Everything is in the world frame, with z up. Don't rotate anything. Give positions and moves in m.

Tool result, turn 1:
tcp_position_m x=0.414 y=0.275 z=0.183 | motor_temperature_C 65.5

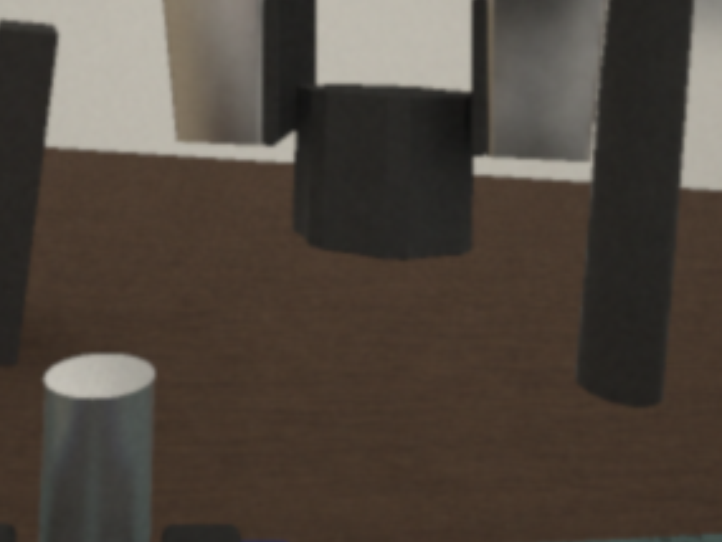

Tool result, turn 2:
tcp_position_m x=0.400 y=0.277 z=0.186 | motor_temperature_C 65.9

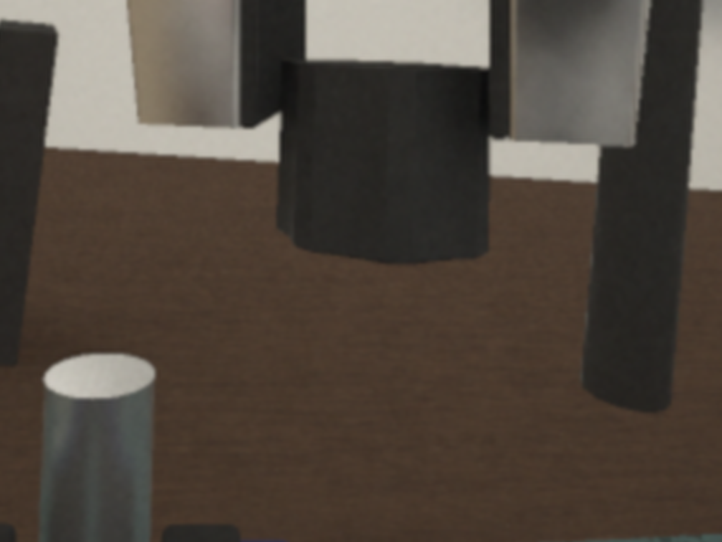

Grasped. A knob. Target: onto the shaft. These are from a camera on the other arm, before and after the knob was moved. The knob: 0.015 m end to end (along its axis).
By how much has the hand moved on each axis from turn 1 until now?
x=-0.014 y=0.002 z=0.003

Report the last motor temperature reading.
65.9 C

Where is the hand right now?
x=0.400 y=0.277 z=0.186
